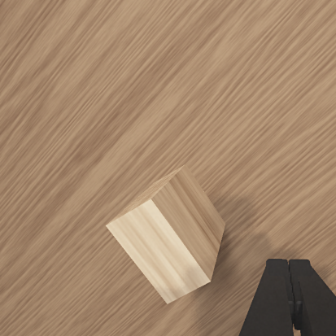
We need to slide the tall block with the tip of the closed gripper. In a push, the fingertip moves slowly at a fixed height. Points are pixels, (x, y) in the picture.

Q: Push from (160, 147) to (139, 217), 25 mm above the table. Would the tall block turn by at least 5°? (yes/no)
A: yes
